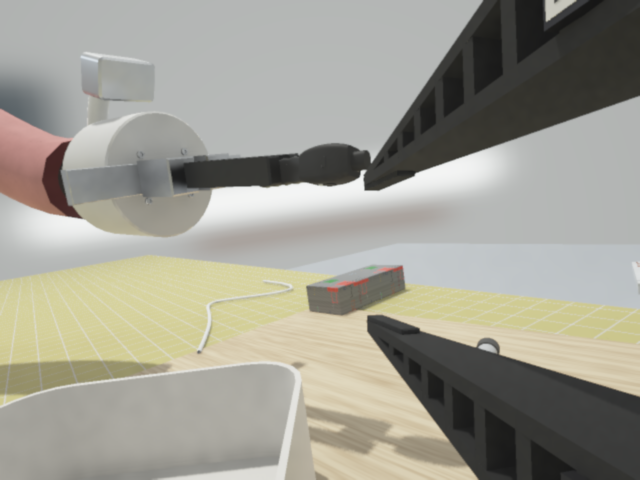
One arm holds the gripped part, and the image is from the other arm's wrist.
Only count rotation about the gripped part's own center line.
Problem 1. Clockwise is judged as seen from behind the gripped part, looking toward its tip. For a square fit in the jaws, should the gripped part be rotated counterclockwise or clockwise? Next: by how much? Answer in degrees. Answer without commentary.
Clockwise, 16 degrees

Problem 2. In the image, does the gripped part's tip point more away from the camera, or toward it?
Toward
